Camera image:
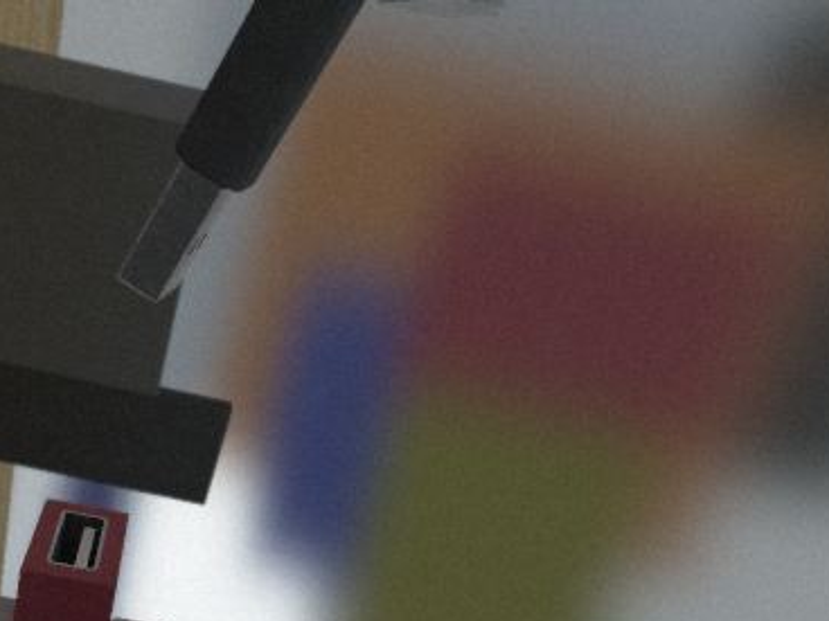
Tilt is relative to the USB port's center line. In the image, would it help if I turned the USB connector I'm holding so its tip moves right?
Yes

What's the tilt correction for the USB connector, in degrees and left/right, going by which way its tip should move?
20° right

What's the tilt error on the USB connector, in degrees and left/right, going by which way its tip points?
20° left

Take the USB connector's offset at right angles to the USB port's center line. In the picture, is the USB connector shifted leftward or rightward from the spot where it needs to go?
It's shifted rightward.

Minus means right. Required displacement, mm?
2.8 mm

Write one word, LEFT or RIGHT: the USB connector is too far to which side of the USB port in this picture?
RIGHT

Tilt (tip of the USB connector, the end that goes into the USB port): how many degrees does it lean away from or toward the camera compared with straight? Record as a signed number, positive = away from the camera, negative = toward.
2°

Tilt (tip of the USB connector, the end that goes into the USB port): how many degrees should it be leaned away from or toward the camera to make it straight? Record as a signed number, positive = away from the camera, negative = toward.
-2°

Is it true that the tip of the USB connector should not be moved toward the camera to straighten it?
No

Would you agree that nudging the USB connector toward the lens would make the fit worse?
Yes

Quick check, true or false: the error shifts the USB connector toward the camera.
True
